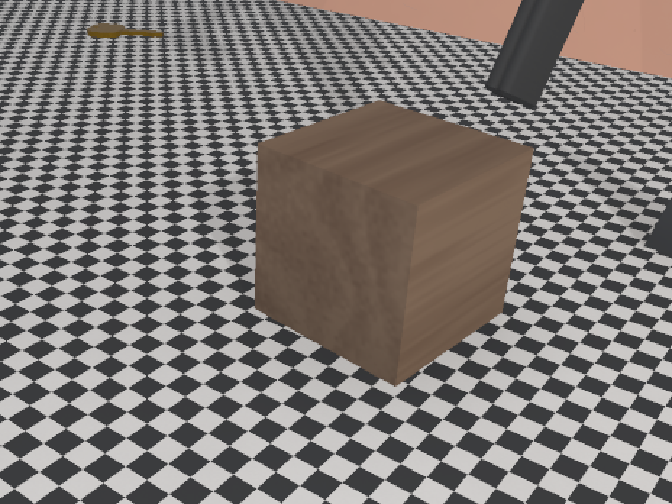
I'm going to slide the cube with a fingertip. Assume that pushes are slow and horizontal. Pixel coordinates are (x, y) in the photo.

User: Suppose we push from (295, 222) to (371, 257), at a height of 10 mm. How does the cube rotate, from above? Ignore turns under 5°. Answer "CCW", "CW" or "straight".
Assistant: CW
